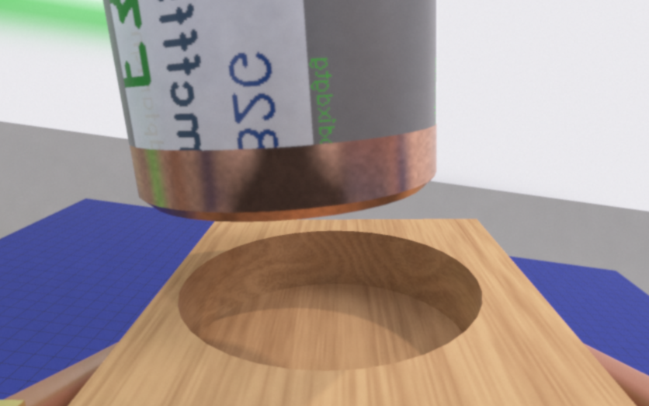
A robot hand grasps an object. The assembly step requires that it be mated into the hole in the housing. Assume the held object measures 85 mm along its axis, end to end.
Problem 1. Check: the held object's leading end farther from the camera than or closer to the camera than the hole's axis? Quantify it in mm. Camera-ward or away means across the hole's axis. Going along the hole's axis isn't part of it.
Farther, 5.8 mm
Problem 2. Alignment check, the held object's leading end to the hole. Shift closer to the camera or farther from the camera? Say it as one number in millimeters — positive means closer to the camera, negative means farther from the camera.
5.8
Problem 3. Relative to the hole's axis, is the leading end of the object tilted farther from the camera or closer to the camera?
Closer
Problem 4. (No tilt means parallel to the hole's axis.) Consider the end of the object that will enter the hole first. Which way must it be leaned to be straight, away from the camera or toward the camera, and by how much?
Away from the camera, 3°
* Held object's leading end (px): (291, 184)
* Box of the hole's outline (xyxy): [178, 230, 481, 369]
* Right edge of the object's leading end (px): (421, 175)
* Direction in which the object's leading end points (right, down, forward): [0.06, 0.96, 0.29]
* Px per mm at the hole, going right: 4.9
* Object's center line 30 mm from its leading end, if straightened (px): (284, 22)
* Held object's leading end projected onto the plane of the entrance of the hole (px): (295, 269)
